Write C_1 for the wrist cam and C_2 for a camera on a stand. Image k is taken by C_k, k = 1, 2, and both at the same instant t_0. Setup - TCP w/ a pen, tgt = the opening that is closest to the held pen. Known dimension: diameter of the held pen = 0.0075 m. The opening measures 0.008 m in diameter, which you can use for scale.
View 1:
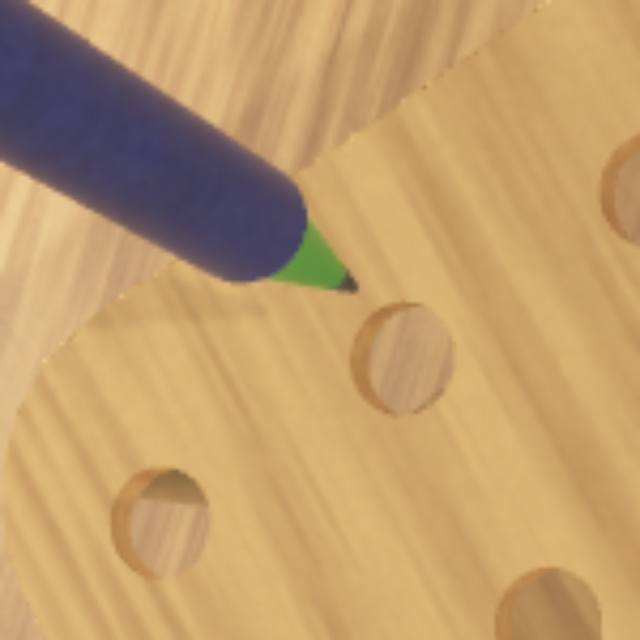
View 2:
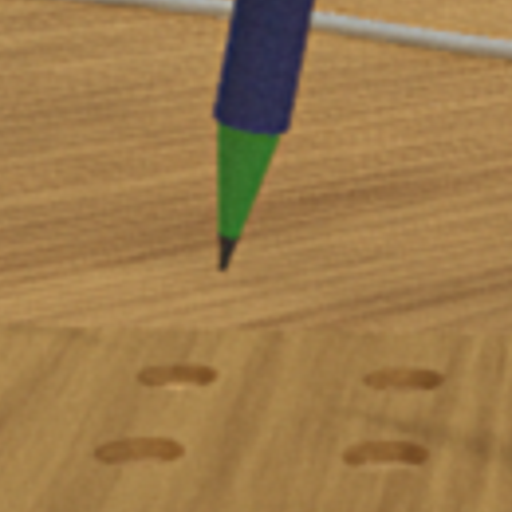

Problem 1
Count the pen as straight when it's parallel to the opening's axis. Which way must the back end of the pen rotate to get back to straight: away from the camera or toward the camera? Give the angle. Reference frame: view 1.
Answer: Away from the camera, 8°
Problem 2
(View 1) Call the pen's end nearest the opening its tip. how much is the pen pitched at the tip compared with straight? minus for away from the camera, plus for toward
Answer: -8°
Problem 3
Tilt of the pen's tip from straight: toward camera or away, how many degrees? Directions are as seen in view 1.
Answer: Away, 8°
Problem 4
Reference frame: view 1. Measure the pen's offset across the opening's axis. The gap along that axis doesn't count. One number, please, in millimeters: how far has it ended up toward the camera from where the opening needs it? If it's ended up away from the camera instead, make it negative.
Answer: +2 mm
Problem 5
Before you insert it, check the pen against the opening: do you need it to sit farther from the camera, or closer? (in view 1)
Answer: Farther
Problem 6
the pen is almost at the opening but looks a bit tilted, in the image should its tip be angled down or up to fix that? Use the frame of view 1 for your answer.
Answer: its tip should be angled up.
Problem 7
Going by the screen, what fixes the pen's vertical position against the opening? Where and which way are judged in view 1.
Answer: Bring it lower
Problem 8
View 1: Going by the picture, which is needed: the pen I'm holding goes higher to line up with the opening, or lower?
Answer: lower
